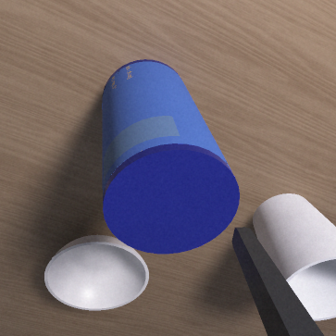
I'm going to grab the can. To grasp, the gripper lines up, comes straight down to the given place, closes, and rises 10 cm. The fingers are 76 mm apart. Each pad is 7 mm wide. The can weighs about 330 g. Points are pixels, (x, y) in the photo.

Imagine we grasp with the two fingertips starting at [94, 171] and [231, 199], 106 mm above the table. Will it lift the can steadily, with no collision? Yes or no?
Yes
